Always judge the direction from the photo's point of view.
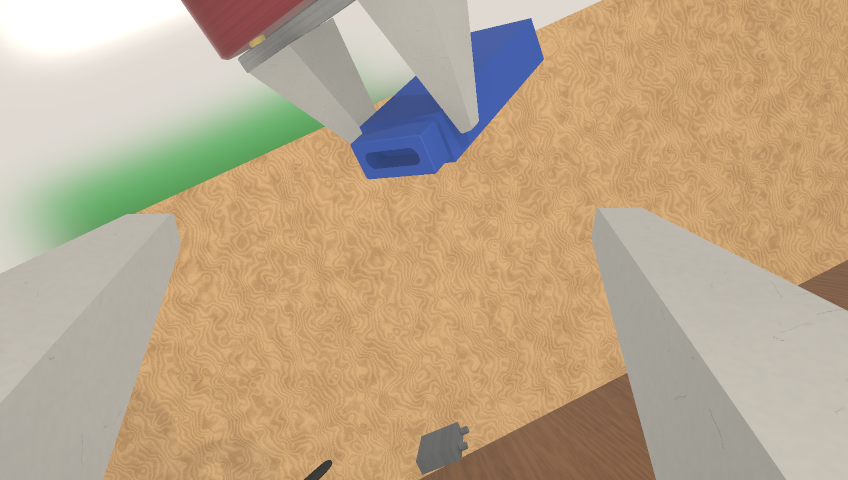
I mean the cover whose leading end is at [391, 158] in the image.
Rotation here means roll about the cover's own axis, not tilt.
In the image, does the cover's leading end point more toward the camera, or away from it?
toward
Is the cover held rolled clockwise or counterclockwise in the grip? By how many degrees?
clockwise, 12°
